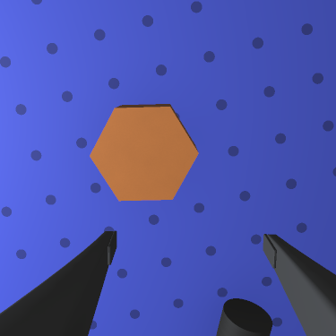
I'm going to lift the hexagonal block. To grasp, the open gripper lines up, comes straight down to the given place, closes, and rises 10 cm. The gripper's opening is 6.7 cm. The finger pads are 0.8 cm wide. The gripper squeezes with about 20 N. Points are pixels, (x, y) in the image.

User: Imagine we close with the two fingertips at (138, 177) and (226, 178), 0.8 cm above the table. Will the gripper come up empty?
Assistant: Yes.
